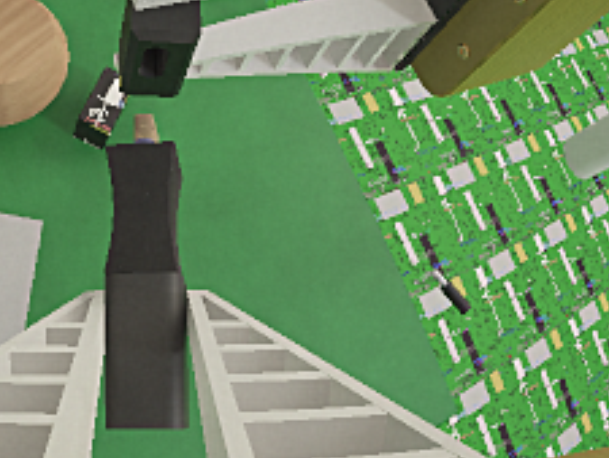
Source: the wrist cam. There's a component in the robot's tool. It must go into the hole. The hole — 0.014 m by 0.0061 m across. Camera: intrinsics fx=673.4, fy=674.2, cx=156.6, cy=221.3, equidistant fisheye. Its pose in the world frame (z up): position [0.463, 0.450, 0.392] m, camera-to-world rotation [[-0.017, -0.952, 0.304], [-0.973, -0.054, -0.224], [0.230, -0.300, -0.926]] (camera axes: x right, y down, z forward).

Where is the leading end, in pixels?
[145, 124]
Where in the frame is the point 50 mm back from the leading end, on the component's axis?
[148, 344]
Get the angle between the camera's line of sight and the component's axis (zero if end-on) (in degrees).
65 degrees
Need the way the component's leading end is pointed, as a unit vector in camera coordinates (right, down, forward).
[-0.01, -0.96, 0.29]
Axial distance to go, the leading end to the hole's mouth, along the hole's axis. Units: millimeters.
16.5 mm
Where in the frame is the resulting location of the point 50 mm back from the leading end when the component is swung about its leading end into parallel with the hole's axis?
[148, 344]
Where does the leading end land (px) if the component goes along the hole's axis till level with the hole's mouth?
[145, 62]
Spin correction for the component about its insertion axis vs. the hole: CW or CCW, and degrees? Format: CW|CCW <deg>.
CW 14
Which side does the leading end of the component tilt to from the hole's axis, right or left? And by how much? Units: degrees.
0 degrees
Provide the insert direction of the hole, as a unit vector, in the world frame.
[1.00, 0.00, 0.02]
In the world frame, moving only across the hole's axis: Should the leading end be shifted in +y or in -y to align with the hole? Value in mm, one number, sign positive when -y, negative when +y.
2.0
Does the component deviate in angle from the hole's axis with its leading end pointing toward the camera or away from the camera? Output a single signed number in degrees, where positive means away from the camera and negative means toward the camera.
0
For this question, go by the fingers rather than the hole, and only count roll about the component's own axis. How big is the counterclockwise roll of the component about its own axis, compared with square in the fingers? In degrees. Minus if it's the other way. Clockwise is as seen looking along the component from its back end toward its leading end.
7
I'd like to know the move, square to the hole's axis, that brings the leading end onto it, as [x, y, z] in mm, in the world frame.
[0.0, -2.0, 0.3]
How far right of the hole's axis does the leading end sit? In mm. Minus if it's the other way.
-2.0
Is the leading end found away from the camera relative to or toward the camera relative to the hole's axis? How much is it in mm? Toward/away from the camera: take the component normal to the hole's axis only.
toward, 0.2 mm
